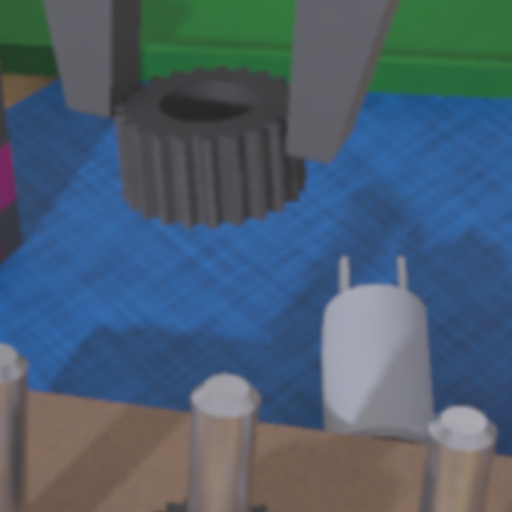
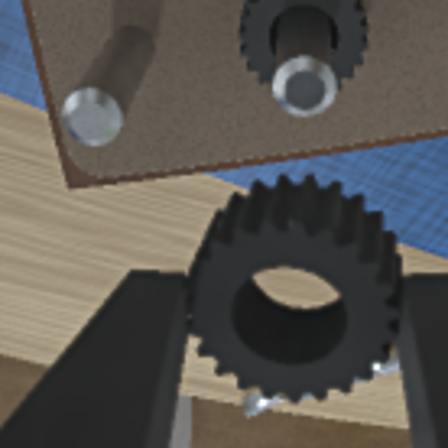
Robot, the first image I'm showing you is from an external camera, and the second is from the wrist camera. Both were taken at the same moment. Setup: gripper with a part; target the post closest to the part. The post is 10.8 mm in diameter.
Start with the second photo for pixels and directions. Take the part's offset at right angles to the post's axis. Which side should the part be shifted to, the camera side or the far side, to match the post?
The camera side, 9.7 mm.
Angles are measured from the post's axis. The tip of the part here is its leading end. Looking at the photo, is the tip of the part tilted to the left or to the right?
To the right.
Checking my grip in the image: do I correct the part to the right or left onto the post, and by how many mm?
Right, 0.8 mm
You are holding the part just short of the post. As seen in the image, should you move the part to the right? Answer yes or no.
Yes
